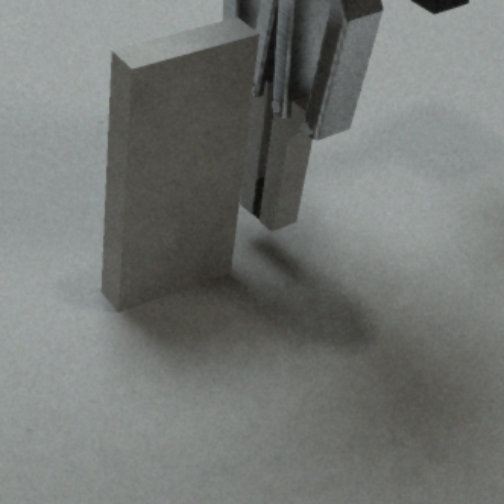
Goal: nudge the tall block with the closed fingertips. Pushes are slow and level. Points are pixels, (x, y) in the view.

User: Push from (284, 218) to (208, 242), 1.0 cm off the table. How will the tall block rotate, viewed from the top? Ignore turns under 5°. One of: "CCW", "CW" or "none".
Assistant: none
